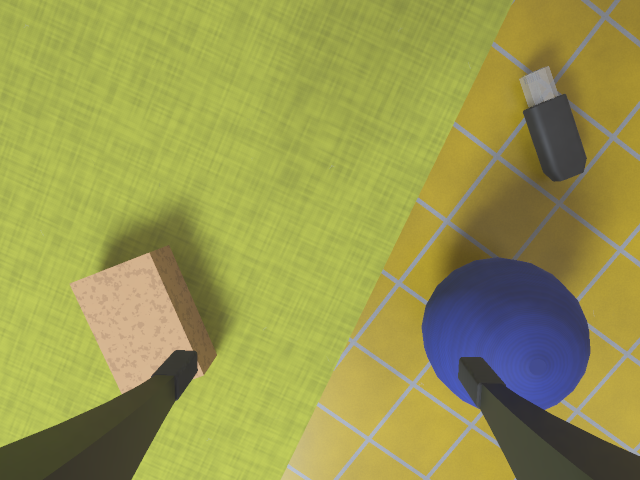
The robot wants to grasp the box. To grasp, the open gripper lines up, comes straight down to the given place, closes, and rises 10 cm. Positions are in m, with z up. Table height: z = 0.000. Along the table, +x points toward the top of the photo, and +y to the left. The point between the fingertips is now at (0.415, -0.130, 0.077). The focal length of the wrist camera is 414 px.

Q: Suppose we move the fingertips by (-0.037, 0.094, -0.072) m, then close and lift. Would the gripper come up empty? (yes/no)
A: yes

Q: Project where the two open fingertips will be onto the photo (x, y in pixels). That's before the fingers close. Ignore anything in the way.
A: (71, 367) and (238, 371)

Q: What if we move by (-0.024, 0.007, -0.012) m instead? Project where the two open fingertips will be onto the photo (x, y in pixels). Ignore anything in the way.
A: (192, 405) and (427, 412)

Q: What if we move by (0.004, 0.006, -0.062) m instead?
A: (224, 300) and (408, 304)

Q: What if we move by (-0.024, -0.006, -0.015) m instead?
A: (226, 401) and (457, 408)
